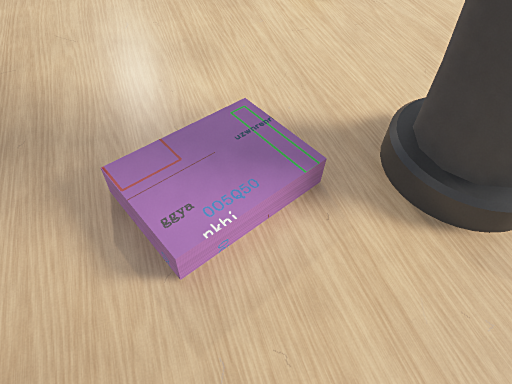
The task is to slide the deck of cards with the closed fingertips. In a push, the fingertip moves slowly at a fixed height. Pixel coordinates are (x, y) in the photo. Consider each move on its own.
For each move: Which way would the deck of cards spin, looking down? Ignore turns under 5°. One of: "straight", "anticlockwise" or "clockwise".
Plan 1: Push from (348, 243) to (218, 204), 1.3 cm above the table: clockwise
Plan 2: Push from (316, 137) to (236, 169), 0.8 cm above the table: straight
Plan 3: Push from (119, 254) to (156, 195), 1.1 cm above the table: clockwise
